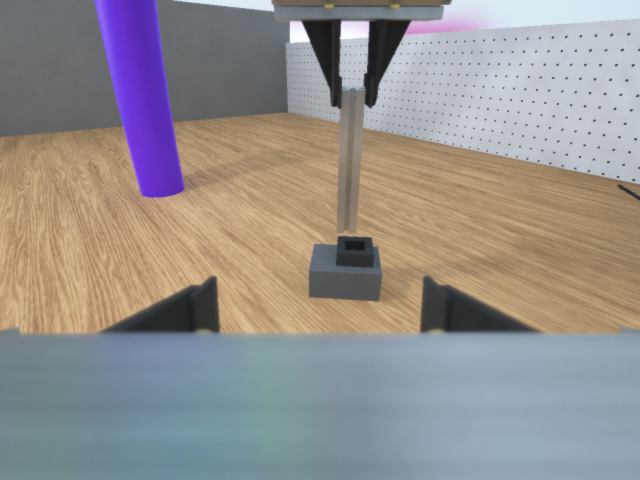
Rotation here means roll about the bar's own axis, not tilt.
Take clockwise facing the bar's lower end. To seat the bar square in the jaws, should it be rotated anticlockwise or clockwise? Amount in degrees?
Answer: Clockwise, 9 deg

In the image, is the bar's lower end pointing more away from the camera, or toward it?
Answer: Away

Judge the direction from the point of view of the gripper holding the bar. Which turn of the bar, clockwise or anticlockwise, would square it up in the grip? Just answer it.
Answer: Anticlockwise

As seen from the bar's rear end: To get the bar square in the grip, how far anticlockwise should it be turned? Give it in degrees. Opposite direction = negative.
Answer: 9
